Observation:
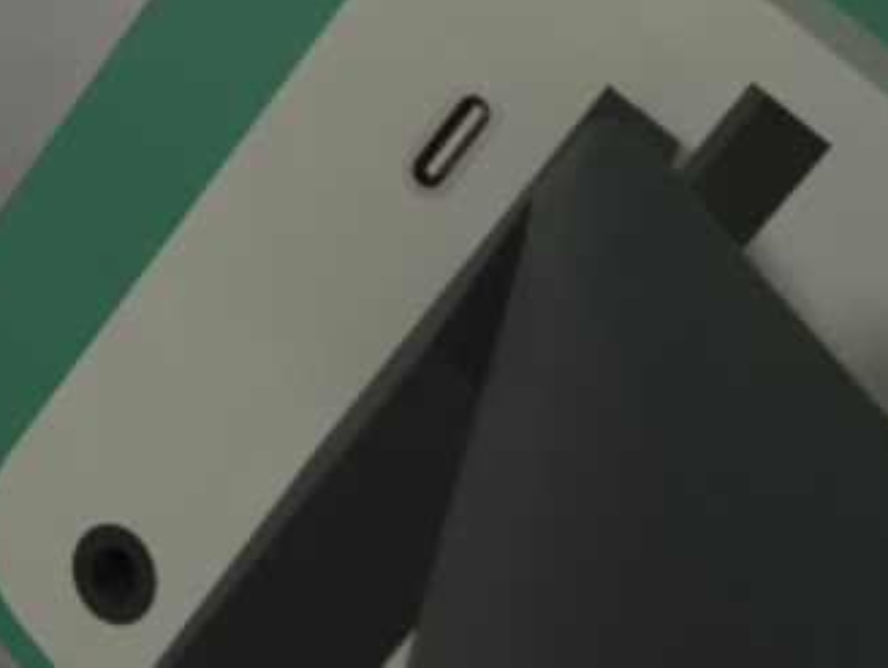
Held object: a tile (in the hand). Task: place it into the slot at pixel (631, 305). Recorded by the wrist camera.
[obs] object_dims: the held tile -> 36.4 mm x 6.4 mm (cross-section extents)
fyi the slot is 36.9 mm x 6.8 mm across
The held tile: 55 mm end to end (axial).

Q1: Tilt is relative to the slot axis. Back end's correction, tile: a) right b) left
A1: b
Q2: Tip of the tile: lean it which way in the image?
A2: Right
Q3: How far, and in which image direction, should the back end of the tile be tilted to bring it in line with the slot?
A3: 7° to the left
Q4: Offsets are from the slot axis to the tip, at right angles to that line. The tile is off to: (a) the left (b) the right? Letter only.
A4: a
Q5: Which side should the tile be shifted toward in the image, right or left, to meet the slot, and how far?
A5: Right, 9.6 mm
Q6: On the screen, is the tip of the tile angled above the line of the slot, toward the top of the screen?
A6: Yes
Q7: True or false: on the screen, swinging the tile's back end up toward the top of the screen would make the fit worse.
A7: False
